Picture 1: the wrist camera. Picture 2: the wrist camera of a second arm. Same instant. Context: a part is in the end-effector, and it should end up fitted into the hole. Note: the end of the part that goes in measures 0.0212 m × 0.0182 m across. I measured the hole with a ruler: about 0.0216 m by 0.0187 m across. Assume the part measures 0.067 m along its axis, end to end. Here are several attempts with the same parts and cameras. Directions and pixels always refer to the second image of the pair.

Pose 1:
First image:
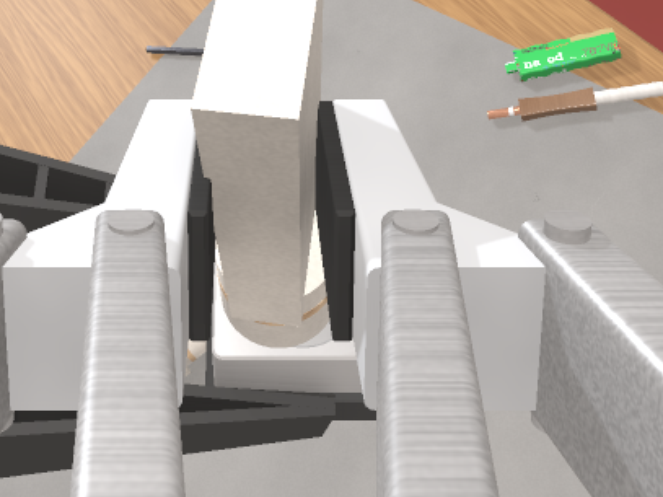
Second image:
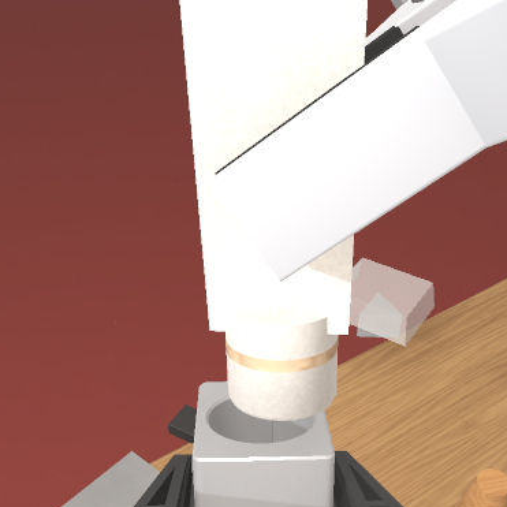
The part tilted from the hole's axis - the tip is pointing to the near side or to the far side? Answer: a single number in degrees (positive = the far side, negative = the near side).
+3
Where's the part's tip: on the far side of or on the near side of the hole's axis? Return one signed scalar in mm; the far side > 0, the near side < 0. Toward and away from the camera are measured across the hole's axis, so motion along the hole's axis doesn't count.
-4
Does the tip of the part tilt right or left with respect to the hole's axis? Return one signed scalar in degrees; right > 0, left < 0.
+1
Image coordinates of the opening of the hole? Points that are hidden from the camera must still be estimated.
(261, 415)
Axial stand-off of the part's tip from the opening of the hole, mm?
6 mm

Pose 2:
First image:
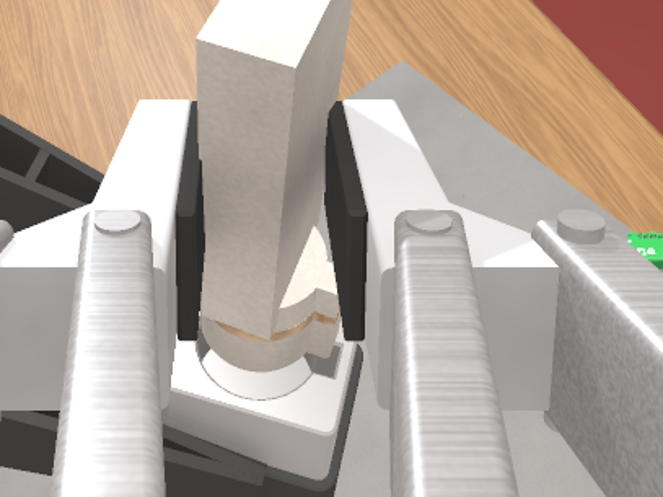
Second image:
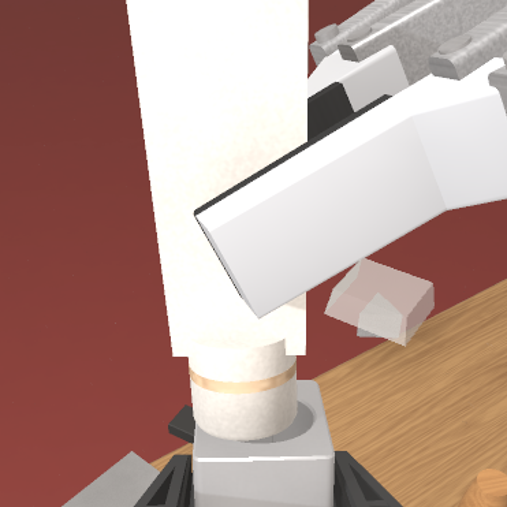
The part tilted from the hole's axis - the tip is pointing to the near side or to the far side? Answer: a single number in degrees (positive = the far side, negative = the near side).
+1
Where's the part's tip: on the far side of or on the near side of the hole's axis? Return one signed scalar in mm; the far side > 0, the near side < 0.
-1
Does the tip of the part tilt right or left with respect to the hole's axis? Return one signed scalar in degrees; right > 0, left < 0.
+2
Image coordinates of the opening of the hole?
(261, 415)
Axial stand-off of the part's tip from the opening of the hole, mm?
0 mm
